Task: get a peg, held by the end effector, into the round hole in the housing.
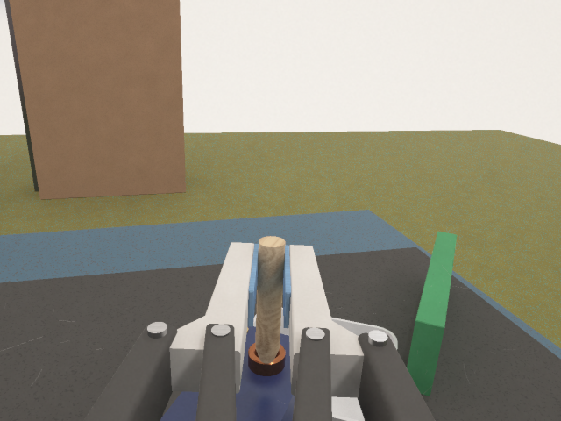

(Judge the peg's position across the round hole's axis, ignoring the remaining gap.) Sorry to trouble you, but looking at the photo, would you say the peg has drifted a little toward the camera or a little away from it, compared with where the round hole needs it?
toward
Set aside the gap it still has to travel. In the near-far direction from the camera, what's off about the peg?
It's too near the camera.
